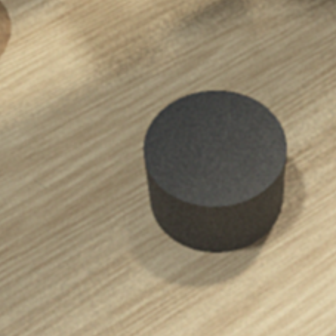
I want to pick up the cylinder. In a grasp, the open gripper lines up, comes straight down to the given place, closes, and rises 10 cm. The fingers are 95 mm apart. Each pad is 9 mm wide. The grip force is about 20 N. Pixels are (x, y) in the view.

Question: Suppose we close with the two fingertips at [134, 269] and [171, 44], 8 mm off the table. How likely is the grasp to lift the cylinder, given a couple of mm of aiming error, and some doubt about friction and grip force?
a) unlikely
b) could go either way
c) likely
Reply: a
